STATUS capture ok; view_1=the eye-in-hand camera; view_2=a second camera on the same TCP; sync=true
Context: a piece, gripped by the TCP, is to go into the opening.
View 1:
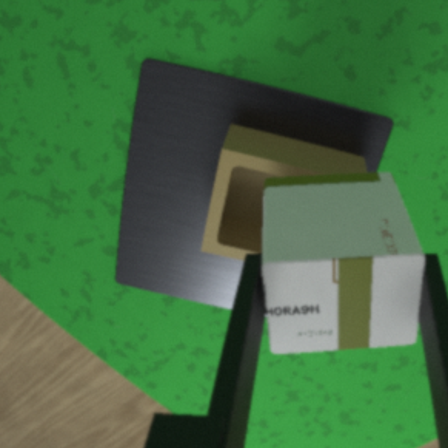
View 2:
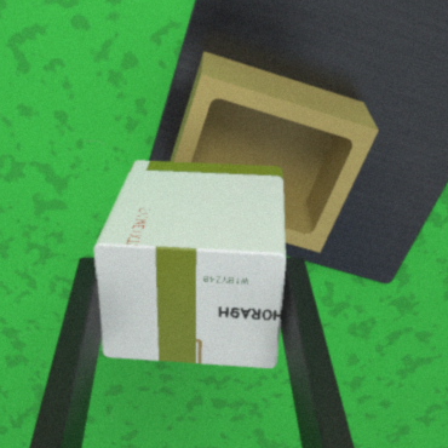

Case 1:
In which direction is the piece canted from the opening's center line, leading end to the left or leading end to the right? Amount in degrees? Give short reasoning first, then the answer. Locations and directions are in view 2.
Leading end at [206, 214]
50 mm back along its center line: [190, 300]
If it were straight, that would be at [201, 304]
The difference has a component of 11.0 px to the left
At about 3.85 px/mm, that's 11.0 / 3.85 = 2.9 mm
Its back end leans asin(2.9 / 50) = 3° that way, so its leading end points to the right
=> right, 3°
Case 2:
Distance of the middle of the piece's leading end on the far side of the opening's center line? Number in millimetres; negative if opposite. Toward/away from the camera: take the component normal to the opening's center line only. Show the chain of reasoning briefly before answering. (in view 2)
View 2: leading end at [206, 214], opening at [264, 169]
View 1: leading end at [329, 216], opening at [281, 219]
Let g be the gap along the axis, d the offset away from view 2's camera, and s the offset to the right in view 2
s ≈ -19.5 mm
In view 2 it looks 11.7 mm out along the axis: 0.41 g + 0.91 d + 0.1 s = 11.7
In view 1 it looks -2.6 mm out along the axis: 0.5 g - 0.85 d + 0.16 s = -2.6
Solving: g = 15.0 mm, d = 8.2 mm
=> 8.2
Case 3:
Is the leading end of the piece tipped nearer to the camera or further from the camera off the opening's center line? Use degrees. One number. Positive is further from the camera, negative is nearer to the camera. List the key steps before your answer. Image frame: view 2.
If it were straight, the piece would be seen about 28° from end-on
It's seen about 27° from end-on
Its back end leans 28 - 27 = 1° nearer to the camera, so its leading end points further from the camera
=> 1
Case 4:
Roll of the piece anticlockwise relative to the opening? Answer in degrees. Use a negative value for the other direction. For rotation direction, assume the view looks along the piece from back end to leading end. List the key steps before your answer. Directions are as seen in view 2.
Across its leading end, its midline runs from [136, 210] to [277, 217]
Matched to the opening, that would run from [138, 192] to [273, 235]
So it's rolled about 17° anticlockwise
=> 17
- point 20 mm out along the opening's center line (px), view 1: [279, 245]
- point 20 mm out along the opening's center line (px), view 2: [267, 196]
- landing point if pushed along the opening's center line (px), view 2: [207, 193]
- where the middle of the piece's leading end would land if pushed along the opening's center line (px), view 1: [328, 197]
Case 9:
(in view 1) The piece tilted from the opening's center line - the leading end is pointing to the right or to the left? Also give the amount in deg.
left, 3°
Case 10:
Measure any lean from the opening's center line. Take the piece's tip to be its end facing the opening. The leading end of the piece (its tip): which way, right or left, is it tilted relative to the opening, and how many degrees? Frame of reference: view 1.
Left, 3°
